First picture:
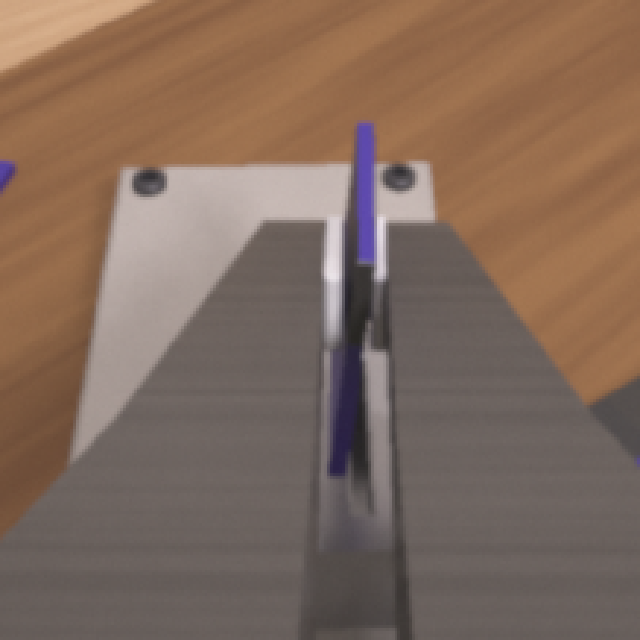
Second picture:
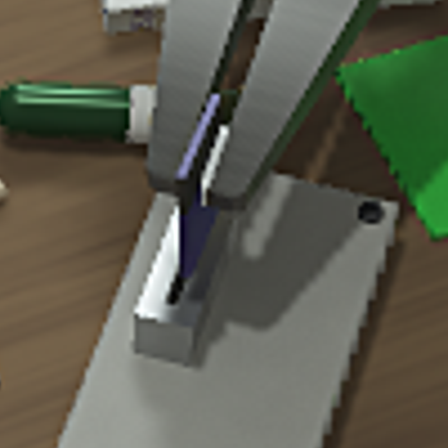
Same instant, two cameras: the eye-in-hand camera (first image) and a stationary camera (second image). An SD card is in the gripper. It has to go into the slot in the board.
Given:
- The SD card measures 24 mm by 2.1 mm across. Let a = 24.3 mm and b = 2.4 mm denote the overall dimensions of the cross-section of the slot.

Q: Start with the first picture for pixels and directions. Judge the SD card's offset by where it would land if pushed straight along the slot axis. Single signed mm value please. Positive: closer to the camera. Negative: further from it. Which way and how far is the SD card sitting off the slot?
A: 1.5
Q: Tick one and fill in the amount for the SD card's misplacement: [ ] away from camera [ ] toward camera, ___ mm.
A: Toward camera, 1.5 mm
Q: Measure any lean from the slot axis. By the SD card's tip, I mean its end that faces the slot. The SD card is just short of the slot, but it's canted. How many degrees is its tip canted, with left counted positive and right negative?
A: +6°
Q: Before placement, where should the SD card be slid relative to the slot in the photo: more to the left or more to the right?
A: It should be slid more to the right.
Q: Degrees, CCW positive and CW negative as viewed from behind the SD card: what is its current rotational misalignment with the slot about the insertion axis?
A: -2°
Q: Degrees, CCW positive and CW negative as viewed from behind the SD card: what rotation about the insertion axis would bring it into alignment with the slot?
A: 2°
